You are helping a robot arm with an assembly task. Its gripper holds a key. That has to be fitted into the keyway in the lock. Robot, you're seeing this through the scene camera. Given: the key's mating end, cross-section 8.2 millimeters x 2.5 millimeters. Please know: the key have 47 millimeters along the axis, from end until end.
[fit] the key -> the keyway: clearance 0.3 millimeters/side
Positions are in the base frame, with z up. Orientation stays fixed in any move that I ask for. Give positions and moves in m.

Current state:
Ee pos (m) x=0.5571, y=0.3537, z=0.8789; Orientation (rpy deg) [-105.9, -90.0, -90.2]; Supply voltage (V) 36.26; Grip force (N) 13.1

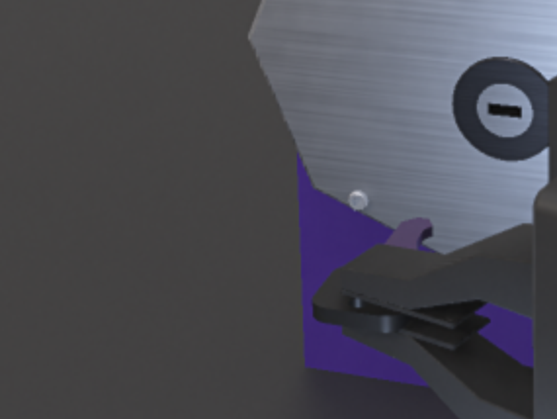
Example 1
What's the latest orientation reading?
[-105.9, -90.0, -90.2]
